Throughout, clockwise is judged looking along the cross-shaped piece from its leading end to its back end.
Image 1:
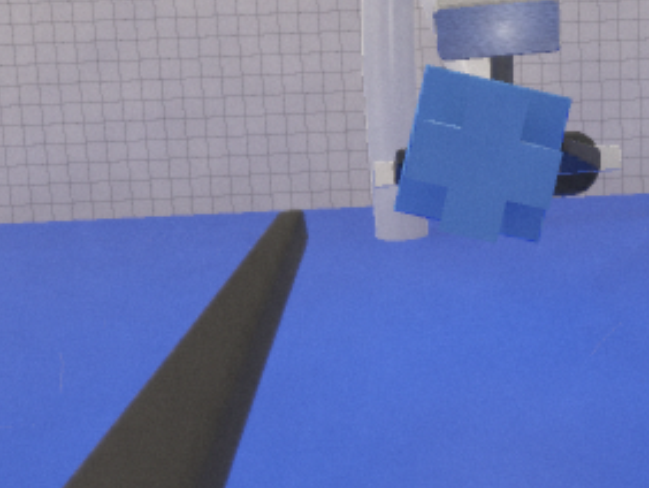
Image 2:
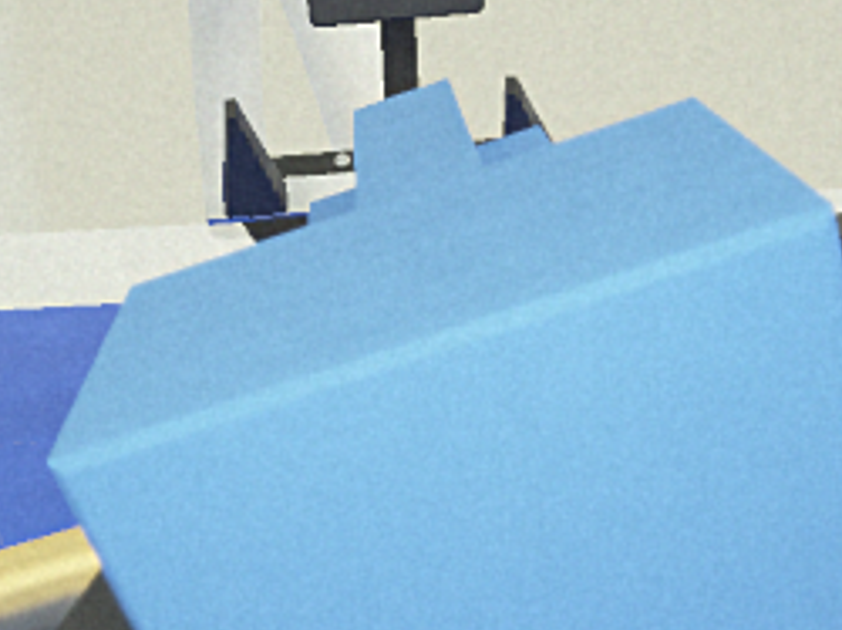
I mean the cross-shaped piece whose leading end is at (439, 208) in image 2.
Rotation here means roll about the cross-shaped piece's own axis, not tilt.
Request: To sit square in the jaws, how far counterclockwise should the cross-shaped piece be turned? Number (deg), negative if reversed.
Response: 17
